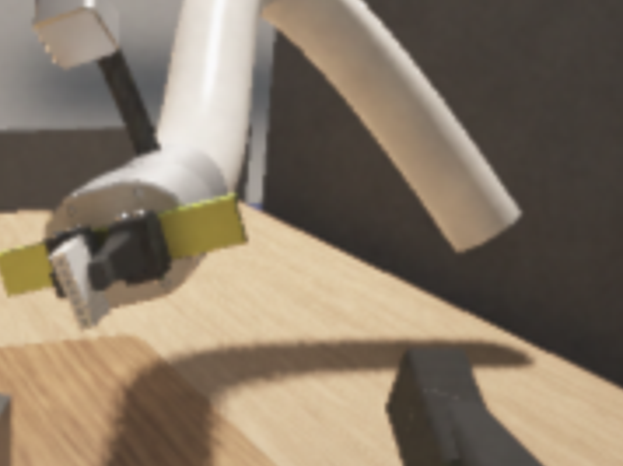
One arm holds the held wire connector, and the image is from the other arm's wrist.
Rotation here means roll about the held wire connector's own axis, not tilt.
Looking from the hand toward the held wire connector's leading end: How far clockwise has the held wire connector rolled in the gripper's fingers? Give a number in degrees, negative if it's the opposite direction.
5
